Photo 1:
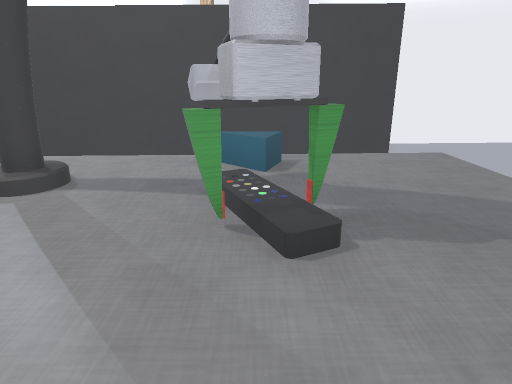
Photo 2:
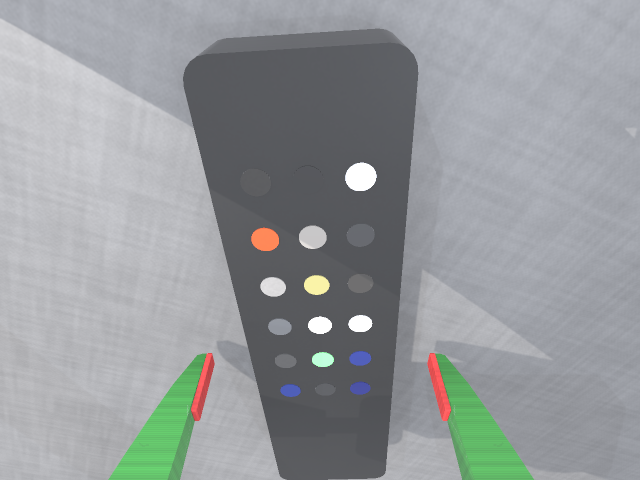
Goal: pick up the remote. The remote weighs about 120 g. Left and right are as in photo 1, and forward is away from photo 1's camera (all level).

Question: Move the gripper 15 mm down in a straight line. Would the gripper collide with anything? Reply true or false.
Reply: true
